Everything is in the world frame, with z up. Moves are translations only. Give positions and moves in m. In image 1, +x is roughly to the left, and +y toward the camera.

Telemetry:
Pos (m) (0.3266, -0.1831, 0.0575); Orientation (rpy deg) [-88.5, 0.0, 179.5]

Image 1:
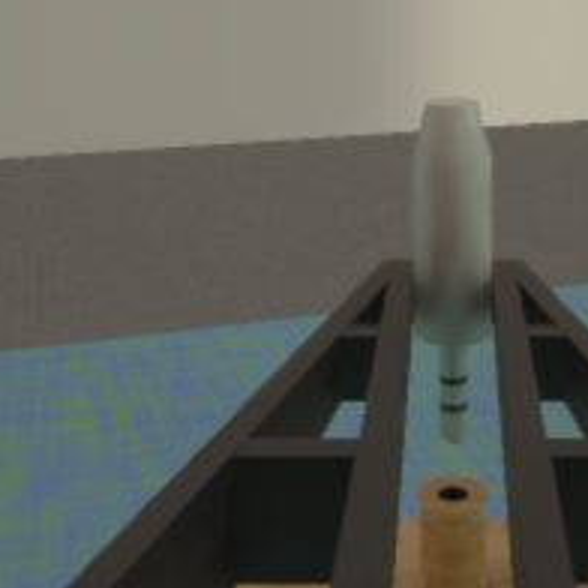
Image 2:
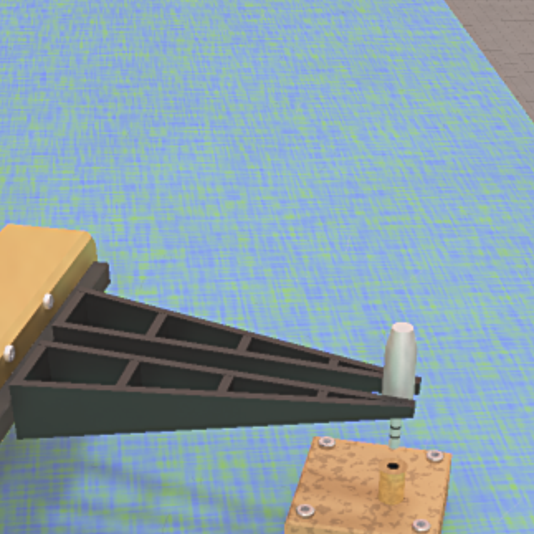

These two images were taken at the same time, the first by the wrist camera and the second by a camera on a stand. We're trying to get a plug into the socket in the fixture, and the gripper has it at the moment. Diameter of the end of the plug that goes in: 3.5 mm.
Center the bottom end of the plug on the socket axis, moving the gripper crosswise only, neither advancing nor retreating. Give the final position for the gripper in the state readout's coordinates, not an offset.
(0.3268, -0.1833, 0.0575)
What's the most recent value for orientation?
[-88.5, 0.0, 179.5]
